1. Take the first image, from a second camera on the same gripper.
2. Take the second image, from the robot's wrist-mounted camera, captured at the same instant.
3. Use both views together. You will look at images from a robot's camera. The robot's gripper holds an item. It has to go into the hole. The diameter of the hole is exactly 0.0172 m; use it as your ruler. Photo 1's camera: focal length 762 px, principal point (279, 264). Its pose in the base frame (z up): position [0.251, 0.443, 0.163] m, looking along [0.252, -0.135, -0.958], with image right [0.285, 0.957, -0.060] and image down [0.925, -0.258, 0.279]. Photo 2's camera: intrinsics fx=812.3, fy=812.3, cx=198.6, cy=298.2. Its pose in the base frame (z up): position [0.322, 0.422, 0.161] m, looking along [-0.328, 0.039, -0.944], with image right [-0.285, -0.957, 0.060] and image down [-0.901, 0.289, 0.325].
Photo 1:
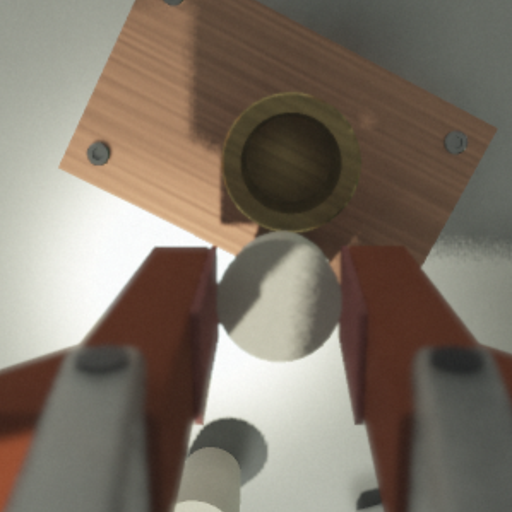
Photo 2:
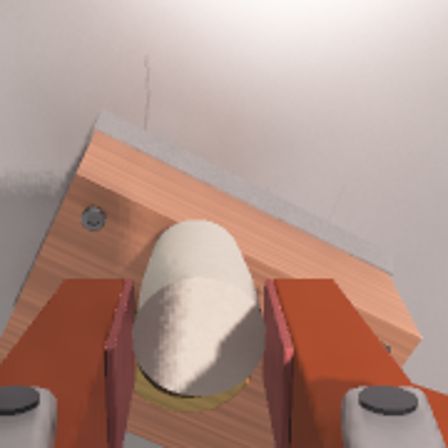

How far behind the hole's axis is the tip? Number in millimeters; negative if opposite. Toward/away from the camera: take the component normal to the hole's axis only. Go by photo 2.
-18
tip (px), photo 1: (281, 271)
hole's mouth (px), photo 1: (291, 163)
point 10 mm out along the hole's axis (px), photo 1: (292, 165)
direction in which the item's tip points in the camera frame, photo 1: [0.02, -0.16, 0.99]
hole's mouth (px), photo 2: (187, 355)
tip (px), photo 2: (196, 261)
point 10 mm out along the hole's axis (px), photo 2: (186, 386)
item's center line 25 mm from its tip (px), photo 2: (199, 338)
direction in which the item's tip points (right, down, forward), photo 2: [-0.02, -0.44, 0.90]
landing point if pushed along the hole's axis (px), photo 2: (196, 255)
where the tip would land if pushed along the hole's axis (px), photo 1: (281, 269)

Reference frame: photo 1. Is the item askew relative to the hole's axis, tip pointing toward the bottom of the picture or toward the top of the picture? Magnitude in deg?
0 degrees
